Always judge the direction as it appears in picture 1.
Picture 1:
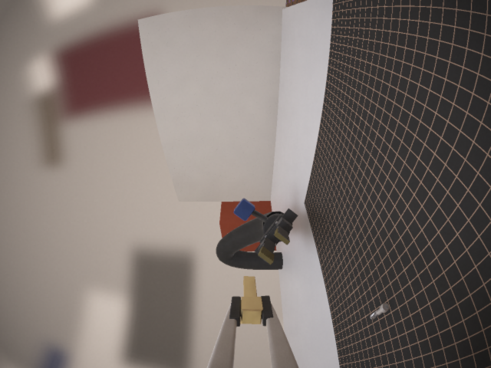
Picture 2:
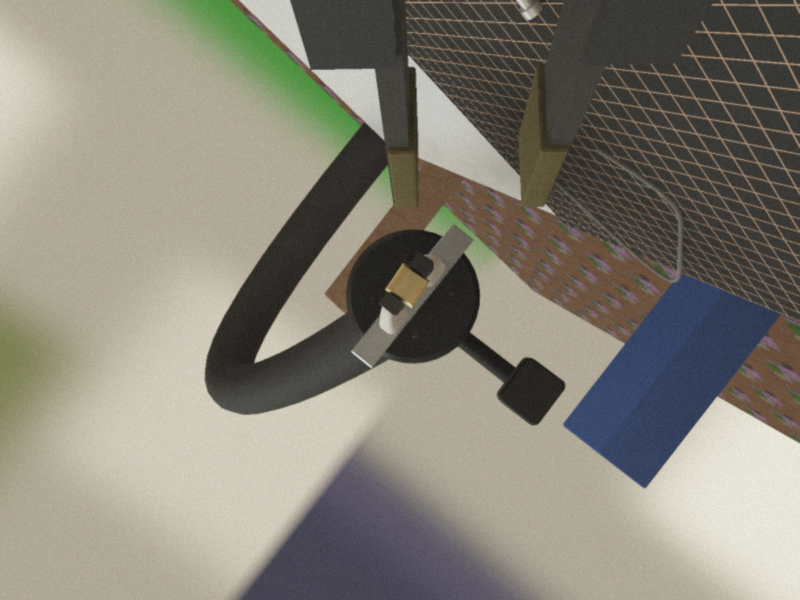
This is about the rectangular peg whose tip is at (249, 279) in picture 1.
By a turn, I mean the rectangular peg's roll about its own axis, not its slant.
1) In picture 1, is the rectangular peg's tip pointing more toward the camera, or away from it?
Away
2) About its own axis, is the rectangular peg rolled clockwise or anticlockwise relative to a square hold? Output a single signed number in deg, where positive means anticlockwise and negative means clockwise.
-4
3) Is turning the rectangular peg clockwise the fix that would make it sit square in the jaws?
No
